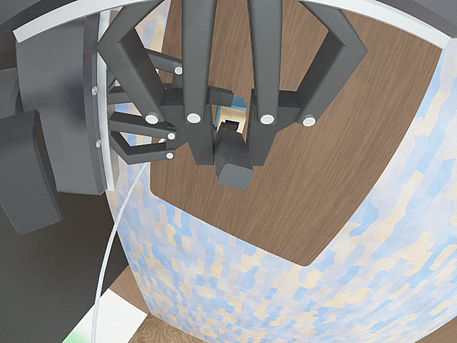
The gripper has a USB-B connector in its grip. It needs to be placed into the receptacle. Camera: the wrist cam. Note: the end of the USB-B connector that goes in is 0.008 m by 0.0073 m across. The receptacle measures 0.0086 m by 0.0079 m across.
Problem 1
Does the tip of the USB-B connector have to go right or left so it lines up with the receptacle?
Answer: right

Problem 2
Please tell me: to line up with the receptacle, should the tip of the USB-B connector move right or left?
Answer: right
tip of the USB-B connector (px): (225, 129)
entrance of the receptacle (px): (231, 126)

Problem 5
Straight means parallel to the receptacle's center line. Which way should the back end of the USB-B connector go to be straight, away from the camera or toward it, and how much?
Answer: Away from the camera, 2 degrees.

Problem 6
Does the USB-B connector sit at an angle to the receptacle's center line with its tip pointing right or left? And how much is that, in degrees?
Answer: left, 4°

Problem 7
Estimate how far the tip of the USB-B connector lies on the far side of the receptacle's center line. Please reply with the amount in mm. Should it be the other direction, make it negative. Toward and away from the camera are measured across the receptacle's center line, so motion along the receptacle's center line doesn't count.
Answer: -4

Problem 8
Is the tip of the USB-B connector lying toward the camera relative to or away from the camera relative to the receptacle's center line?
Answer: toward
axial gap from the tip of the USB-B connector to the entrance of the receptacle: 12 mm
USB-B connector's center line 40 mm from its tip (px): (234, 169)
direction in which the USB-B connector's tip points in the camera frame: [-0.09, -0.56, 0.82]
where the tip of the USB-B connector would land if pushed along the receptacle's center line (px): (225, 120)
